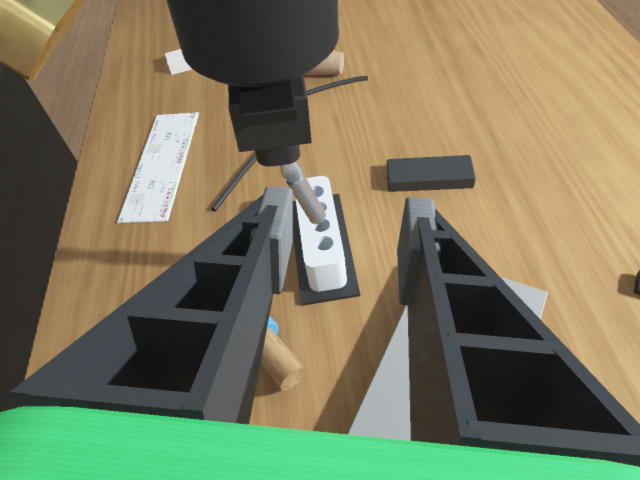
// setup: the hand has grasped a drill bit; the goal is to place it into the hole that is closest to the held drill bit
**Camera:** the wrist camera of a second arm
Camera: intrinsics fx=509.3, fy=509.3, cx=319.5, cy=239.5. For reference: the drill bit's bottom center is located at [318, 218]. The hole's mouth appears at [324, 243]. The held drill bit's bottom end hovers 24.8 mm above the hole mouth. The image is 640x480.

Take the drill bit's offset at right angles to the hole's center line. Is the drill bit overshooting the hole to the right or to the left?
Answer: left

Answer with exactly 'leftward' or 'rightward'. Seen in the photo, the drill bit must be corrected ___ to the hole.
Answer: rightward

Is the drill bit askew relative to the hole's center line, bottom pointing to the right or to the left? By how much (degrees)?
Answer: Right, 14 deg

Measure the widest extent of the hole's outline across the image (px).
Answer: 18 px

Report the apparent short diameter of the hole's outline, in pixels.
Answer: 14 px

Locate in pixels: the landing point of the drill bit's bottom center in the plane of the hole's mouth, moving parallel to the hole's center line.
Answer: [322, 243]
